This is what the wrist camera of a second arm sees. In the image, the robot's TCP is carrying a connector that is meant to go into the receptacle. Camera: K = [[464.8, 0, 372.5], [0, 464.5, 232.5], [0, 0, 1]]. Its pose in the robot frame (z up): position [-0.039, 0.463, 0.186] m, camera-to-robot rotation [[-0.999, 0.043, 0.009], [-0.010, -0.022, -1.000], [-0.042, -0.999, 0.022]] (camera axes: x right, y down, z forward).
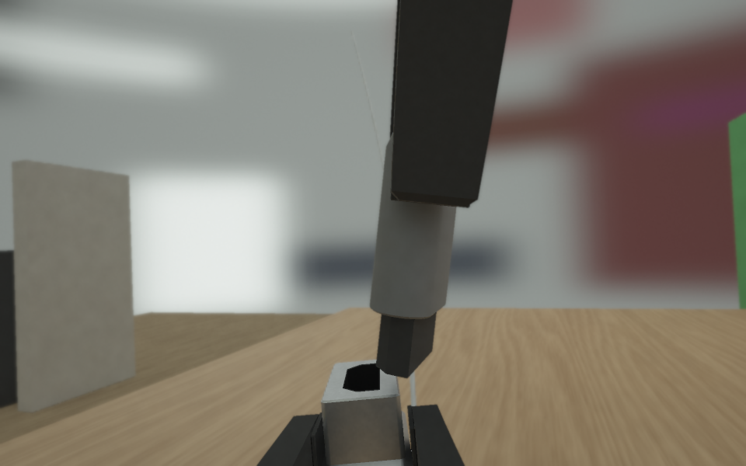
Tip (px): (403, 360)
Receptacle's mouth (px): (362, 376)
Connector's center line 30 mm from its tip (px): (417, 234)
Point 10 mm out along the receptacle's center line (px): (358, 336)
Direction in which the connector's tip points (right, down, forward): [-0.10, 0.99, 0.04]
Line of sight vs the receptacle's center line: 74°
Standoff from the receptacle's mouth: 0.0048 m
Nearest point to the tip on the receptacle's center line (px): (360, 357)
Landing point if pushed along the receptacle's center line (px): (405, 381)

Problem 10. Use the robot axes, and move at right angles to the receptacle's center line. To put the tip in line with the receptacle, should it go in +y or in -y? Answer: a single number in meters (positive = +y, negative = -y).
-0.0069

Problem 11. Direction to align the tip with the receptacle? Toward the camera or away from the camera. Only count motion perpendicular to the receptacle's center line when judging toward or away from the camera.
Away

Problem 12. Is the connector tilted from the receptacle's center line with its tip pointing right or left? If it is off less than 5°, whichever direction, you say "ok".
Left

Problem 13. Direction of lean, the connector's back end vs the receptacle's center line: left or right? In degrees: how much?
Right, 11°

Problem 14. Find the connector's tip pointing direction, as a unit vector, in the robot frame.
[0.15, -0.06, -0.99]

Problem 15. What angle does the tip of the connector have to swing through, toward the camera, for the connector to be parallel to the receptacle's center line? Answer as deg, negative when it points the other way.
4

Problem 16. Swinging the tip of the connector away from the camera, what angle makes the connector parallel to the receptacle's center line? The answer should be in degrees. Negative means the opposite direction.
-4

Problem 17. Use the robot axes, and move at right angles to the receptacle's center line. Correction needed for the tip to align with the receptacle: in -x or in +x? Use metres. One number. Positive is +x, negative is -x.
0.0105

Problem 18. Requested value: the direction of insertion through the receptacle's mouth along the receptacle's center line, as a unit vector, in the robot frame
[-0.05, 0.00, -1.00]

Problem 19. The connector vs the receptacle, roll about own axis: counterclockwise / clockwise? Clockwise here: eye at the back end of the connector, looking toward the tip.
Clockwise

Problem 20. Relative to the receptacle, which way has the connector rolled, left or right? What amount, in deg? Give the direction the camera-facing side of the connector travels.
Left, 20°
